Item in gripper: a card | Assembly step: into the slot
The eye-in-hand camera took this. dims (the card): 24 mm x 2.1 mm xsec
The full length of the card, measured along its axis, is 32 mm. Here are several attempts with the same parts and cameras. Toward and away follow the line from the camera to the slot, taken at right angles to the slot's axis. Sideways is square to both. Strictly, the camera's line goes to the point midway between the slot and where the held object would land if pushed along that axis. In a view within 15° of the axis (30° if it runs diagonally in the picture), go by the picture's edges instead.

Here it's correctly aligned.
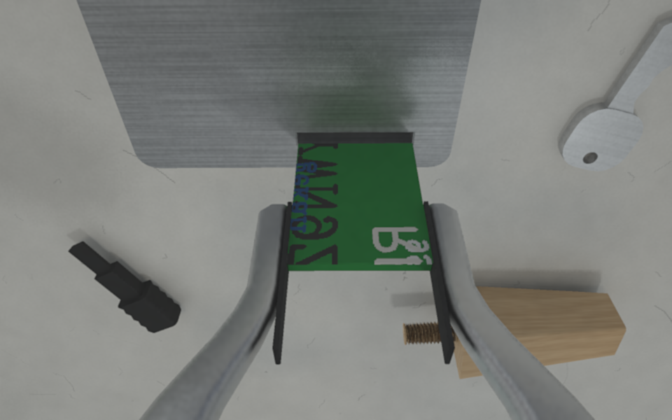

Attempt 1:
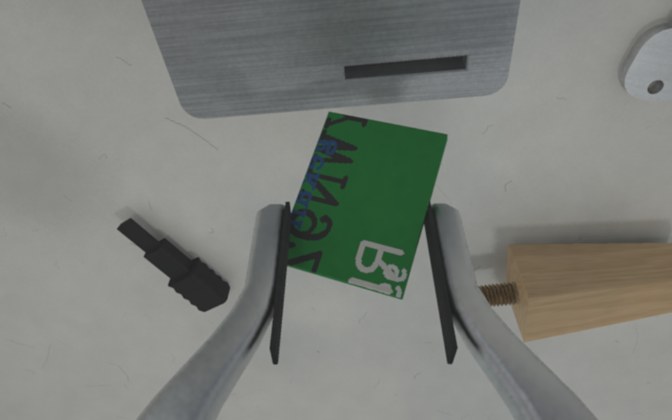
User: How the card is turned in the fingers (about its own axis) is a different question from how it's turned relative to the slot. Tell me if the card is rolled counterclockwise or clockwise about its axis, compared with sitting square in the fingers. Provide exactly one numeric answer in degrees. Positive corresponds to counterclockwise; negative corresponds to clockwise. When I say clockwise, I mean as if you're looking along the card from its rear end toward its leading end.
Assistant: 10
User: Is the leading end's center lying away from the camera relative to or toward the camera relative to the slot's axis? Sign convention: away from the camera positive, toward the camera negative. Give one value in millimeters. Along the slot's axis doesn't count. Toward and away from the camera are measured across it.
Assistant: 4.8
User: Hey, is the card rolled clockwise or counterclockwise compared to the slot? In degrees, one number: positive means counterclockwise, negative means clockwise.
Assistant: 1

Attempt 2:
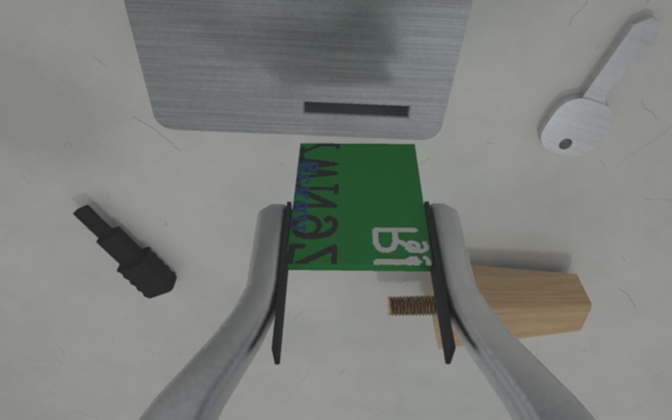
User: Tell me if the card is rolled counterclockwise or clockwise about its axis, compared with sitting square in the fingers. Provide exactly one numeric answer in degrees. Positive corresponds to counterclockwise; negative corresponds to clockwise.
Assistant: 0
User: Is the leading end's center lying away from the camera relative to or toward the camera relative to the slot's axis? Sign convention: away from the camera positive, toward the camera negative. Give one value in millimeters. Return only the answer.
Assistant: -1.9
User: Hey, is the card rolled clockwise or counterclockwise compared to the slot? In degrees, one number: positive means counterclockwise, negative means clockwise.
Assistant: 3

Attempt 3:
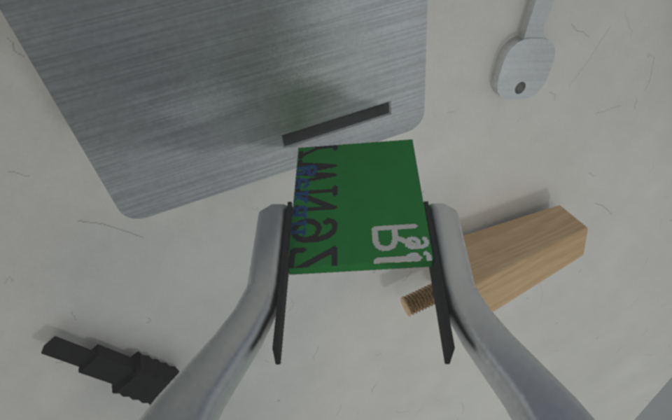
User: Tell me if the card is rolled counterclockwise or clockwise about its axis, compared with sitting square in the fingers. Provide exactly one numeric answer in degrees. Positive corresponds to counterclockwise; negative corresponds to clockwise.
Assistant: 5
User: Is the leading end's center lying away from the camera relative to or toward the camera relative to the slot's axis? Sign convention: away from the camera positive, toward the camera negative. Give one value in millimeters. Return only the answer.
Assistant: 2.4
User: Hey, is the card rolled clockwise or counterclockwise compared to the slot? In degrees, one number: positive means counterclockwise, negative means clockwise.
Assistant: 0

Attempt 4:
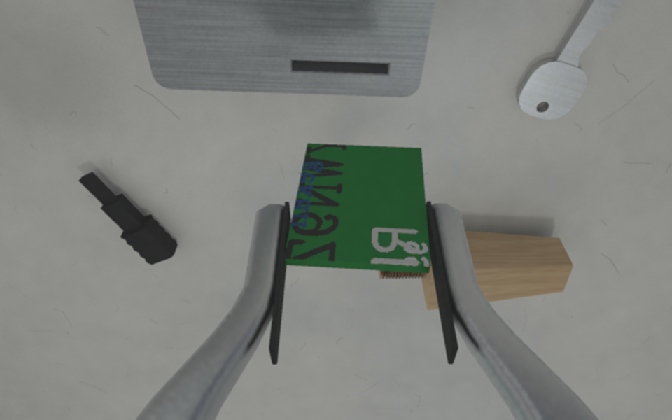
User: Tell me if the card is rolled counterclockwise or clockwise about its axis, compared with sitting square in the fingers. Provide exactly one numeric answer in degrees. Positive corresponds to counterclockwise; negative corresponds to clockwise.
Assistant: 0
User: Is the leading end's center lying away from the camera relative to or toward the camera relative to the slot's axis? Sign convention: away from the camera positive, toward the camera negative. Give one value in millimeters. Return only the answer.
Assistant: 1.4
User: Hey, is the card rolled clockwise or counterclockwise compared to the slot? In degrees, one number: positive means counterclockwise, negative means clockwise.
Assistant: 3
